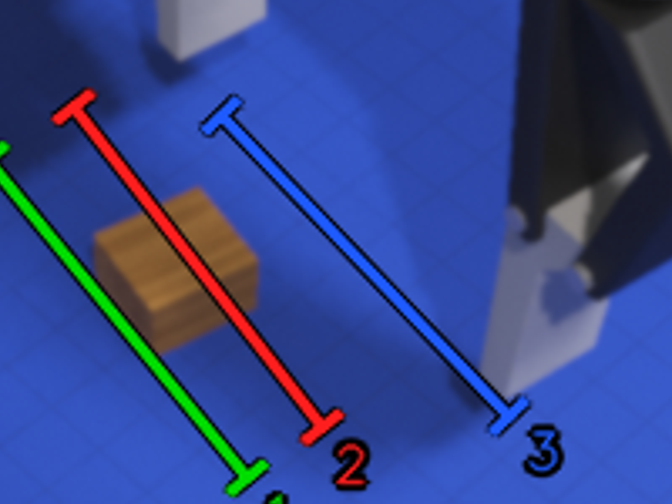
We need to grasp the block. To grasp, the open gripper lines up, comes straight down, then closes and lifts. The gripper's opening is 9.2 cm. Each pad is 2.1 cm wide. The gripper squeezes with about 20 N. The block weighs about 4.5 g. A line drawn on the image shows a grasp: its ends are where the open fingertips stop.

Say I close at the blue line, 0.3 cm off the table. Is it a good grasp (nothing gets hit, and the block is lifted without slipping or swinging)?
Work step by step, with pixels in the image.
Open fingertips: [221, 115] and [508, 416]
Way in: clear.
Between the pads: nothing. They close 1.0 cm to the side of it.
Answer: No.
